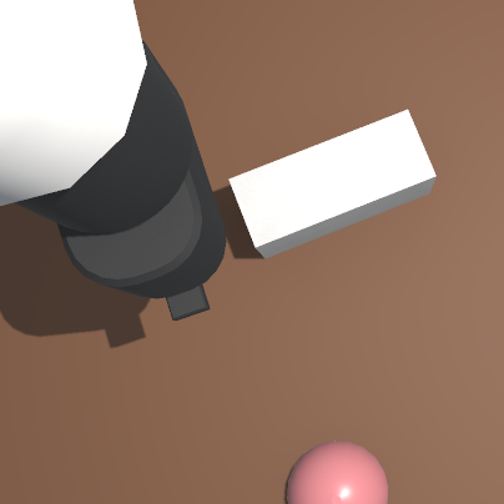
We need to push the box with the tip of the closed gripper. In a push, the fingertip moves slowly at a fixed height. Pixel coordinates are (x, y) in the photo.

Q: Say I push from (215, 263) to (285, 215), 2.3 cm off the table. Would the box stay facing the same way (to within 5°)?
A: Yes
